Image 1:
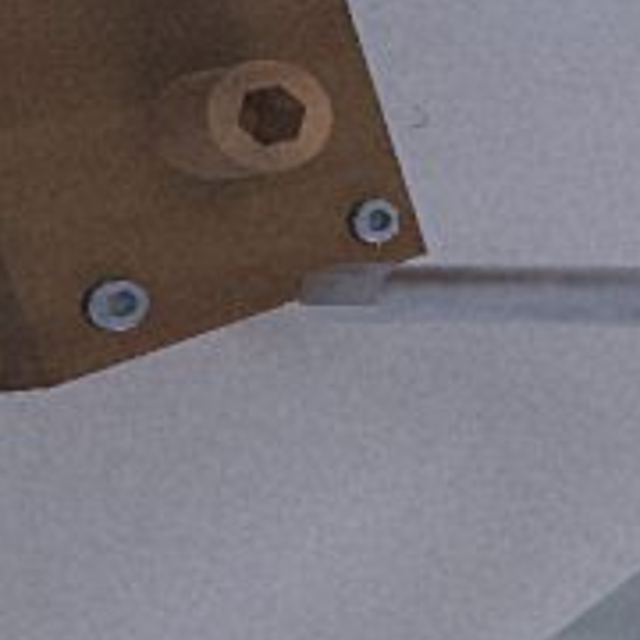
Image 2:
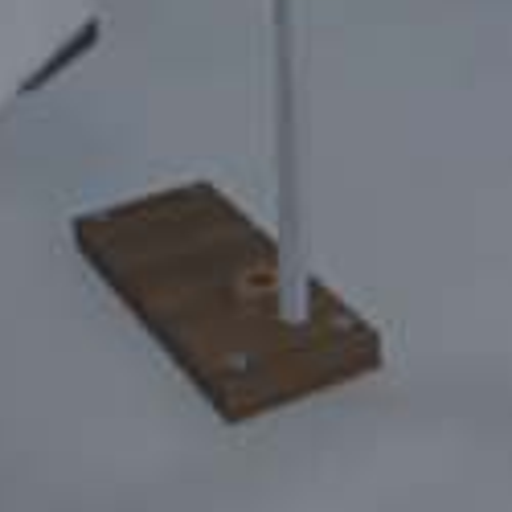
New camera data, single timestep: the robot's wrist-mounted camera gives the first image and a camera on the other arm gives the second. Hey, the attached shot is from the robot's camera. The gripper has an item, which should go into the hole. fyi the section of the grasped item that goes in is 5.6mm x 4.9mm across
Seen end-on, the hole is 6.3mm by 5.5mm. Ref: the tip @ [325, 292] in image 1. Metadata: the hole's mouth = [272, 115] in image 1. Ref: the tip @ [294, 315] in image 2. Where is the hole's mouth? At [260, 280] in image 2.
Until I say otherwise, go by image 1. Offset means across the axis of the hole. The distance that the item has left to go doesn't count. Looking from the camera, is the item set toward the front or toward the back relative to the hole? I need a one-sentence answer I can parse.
It is set toward the back.
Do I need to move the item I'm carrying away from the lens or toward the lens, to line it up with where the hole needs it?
I need to move it toward the lens.
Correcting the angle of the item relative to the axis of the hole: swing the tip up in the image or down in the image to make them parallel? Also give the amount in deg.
6° down
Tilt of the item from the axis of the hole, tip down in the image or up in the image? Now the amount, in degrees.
6° up
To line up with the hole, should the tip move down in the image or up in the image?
up
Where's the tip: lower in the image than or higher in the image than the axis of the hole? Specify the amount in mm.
17.7 mm lower
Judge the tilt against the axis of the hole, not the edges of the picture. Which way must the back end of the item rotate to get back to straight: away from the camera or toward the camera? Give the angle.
Toward the camera, 2°
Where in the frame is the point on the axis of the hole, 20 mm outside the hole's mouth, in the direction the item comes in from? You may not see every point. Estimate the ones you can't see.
[425, 89]
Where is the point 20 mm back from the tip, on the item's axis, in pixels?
[490, 295]
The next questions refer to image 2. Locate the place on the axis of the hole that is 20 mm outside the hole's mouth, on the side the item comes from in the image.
[251, 193]
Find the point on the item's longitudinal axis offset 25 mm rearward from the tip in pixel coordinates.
[293, 206]
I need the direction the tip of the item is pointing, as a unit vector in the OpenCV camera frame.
[-0.03, 0.84, 0.55]
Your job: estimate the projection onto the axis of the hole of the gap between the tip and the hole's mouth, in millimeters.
1.5
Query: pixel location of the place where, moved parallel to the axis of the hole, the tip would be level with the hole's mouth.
[295, 322]
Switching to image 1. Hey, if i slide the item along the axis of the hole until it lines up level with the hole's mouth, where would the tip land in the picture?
[314, 293]
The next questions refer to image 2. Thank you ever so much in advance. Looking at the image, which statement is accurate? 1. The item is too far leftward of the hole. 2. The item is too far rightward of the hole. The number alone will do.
2
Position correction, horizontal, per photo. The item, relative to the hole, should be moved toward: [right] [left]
Left
